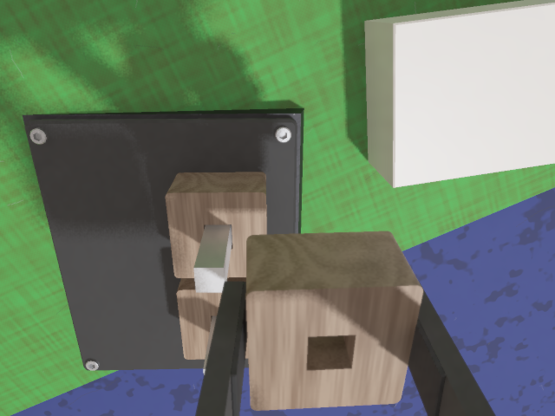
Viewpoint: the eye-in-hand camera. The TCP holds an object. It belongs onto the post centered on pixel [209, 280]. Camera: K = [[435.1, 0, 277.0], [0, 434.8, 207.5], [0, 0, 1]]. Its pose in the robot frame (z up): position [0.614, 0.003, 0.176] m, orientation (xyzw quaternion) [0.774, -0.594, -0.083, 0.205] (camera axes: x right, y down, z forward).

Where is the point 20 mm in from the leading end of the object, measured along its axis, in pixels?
(329, 348)

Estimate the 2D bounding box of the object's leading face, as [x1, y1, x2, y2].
[246, 230, 393, 343]

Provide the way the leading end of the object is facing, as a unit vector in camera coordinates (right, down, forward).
[-0.06, -0.48, 0.88]

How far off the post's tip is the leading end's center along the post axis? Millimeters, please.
20.8 mm

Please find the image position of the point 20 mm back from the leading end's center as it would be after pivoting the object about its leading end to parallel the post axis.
(326, 344)

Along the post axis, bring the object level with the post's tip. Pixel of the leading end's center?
(309, 250)

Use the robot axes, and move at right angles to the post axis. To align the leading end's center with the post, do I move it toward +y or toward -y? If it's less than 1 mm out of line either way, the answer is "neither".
+y

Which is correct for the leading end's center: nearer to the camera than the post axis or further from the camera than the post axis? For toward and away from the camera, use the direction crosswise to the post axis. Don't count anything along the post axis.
nearer

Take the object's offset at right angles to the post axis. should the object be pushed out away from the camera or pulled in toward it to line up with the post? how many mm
pushed out away from the camera, 11.5 mm

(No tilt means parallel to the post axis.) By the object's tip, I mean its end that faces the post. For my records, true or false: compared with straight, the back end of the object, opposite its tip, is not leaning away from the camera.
False

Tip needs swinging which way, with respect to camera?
Away from the camera.

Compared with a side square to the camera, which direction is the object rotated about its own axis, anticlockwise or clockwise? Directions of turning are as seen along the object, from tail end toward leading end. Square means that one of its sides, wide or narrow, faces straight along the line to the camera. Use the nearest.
clockwise

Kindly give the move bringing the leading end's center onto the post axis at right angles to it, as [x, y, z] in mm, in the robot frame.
[-18.7, 26.7, -2.8]

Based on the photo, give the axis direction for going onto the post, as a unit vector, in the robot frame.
[0.03, -0.09, -1.00]

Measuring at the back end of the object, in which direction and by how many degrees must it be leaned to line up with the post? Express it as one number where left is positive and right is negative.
+2°

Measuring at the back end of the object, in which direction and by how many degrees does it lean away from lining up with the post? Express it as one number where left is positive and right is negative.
-2°
